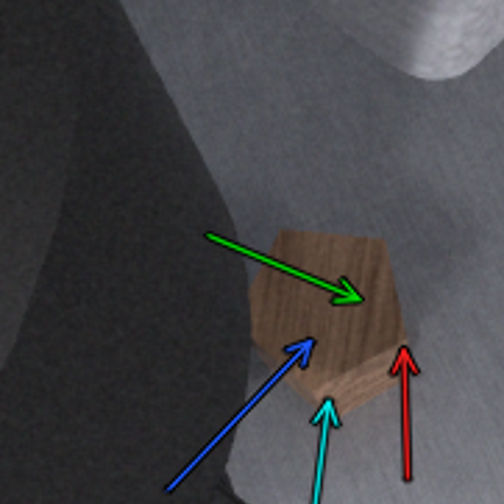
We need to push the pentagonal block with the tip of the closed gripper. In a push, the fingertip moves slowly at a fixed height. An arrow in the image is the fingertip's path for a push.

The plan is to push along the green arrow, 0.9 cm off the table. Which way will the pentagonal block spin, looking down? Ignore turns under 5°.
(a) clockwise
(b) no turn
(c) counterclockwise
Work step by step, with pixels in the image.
The push goes from (208, 235) to (358, 299).
In the image, it goes mostly right.
The center of mass is at (332, 327). Projected to the push's height, it's at (336, 337).
The push's line passes above the center of mass.
Pushing right, above the center of mass, turns it clockwise.
Answer: a
